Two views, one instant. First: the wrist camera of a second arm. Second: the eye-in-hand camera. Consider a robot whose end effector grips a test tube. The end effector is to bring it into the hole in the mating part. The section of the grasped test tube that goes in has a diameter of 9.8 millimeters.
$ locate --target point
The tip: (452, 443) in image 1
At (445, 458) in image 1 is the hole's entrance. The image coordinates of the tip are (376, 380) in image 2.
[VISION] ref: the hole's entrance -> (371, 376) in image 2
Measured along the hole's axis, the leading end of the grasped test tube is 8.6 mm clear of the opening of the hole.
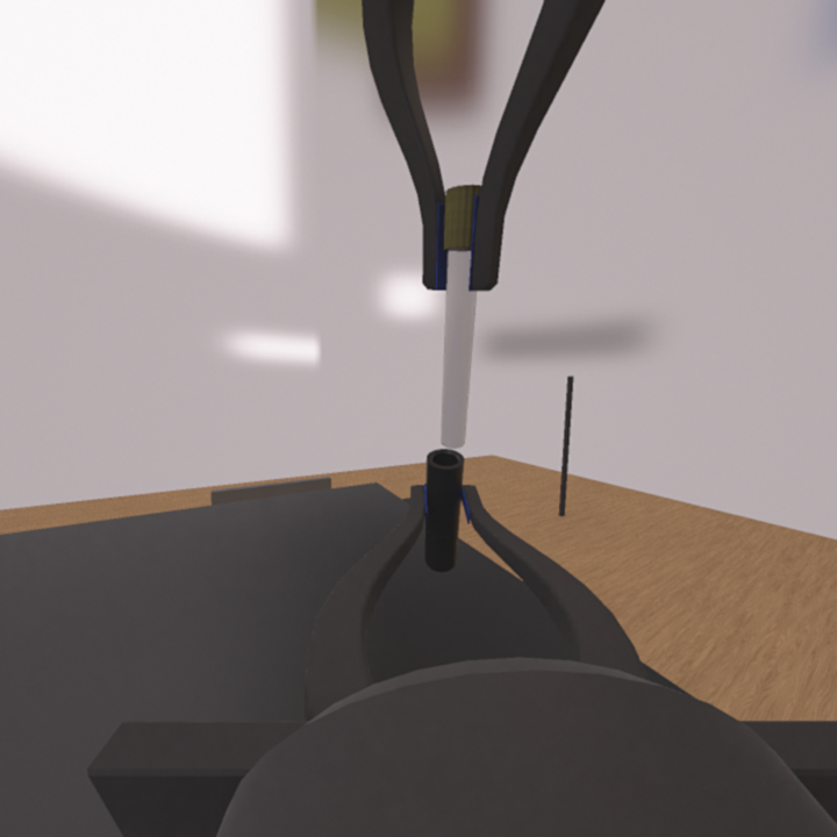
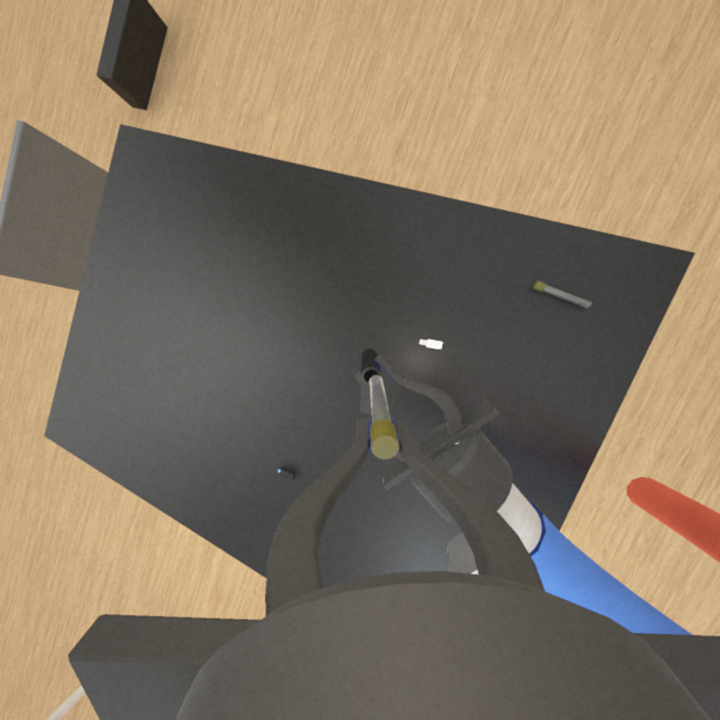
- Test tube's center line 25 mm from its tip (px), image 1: (456, 383)
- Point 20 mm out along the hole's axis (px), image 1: (447, 414)
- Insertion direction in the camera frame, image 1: [0.00, 0.90, 0.43]
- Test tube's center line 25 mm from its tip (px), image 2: (377, 394)
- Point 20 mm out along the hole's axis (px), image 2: (372, 386)
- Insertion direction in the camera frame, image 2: [0.01, -0.30, 0.95]
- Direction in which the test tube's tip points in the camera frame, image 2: [0.01, -0.30, 0.95]
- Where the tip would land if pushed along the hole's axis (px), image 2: (375, 376)
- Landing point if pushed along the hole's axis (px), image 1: (451, 461)
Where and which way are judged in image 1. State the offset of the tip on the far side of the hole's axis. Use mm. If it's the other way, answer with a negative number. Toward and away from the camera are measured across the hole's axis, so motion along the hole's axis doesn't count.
-2.0
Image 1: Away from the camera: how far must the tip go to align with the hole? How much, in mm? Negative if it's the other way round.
2.0
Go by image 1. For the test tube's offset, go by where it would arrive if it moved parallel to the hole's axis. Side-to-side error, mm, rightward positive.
2.6 mm
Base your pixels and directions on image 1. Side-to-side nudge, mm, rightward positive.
-2.6 mm
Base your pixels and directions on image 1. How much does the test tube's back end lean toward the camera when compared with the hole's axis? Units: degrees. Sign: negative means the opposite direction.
0.0
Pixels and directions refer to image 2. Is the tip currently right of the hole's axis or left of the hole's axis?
Right
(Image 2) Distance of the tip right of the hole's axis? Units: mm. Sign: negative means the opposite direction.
3.3
